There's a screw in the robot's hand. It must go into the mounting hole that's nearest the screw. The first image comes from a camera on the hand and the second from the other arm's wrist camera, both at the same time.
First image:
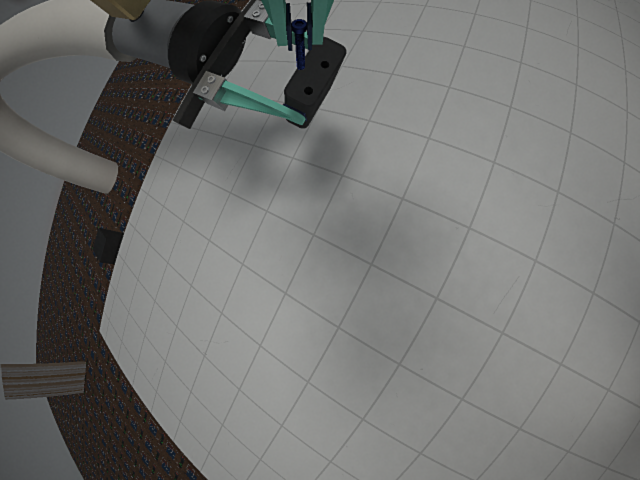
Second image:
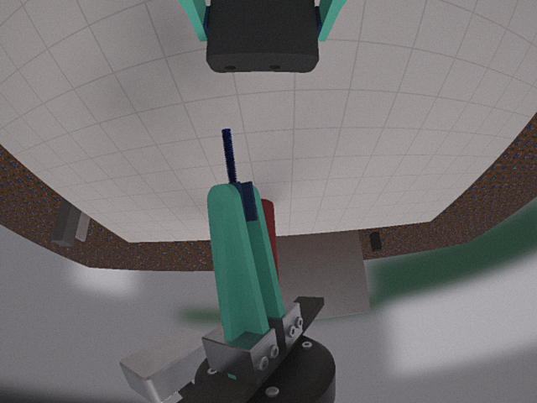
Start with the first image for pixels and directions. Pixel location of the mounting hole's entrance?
(308, 90)
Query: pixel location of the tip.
(300, 66)
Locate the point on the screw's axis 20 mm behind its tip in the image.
(299, 40)
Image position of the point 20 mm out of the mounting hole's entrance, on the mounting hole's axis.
(311, 78)
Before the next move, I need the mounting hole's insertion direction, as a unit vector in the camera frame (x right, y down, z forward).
[-0.08, -0.20, 0.98]
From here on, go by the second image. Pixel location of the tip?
(226, 129)
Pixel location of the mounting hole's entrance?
(230, 67)
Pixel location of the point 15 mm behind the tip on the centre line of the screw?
(230, 166)
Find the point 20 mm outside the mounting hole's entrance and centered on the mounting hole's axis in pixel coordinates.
(229, 110)
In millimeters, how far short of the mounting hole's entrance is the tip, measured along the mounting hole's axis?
29.2 mm
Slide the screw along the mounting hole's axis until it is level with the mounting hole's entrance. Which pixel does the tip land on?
(227, 62)
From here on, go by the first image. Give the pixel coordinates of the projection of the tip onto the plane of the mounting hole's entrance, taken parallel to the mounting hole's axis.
(298, 86)
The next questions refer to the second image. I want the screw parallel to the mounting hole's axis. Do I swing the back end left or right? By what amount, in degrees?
Left, 7 deg
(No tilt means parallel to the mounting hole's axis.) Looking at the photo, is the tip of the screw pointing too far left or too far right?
It's pointing too far left.
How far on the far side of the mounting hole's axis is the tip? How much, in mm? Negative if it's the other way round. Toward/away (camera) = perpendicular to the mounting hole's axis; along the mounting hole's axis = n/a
-5.9
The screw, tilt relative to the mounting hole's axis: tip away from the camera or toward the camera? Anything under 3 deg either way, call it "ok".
Away
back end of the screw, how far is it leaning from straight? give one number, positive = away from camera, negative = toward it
-10°
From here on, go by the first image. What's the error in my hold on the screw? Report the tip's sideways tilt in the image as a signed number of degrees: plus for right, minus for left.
5°
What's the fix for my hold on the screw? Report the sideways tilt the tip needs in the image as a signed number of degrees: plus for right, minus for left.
-5°
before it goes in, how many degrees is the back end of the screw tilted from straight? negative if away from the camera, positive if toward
-11°
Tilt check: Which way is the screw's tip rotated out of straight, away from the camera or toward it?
The tip is rotated 11° toward the camera.
